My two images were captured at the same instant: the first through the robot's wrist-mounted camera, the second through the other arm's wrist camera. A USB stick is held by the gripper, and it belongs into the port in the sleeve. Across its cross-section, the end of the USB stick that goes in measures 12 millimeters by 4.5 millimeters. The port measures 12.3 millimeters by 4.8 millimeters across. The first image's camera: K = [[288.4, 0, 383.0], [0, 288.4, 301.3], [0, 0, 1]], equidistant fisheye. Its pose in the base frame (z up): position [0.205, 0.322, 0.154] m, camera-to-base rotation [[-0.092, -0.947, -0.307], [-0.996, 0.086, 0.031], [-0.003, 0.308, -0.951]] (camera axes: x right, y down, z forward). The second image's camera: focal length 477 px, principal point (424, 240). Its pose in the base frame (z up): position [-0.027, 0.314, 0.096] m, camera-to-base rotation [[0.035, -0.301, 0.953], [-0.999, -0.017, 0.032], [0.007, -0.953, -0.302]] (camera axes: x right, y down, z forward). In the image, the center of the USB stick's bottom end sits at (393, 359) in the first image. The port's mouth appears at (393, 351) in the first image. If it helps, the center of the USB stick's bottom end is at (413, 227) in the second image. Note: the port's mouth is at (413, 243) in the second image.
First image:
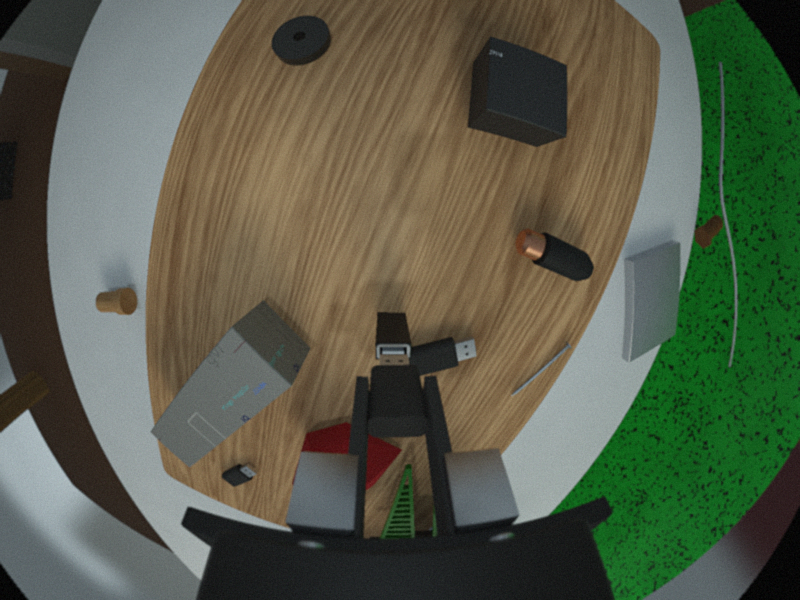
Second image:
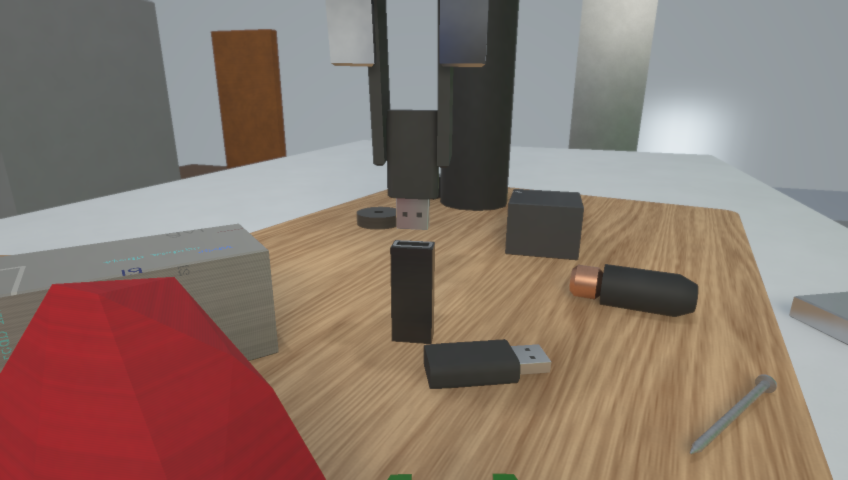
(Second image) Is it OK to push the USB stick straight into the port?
Yes. It's lined up and straight, so push it straight in.
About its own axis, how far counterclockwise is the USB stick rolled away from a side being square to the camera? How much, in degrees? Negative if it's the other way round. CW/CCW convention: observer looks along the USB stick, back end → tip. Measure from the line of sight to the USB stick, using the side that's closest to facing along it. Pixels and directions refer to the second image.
-8
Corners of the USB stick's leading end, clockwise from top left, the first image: (379, 354), (407, 354), (407, 363), (379, 363)
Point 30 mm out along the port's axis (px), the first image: (395, 391)
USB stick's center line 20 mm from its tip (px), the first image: (395, 385)
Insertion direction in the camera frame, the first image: [0.00, -0.31, 0.95]
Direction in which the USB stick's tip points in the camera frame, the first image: [0.00, -0.31, 0.95]
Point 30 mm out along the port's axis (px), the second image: (413, 164)
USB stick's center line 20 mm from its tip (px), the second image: (413, 174)
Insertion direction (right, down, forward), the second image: [-0.01, 0.95, 0.30]
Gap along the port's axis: 6.4 mm
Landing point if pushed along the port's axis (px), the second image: (413, 243)
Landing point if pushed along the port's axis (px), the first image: (393, 352)
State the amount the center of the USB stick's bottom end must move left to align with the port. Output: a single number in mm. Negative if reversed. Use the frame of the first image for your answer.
0.0
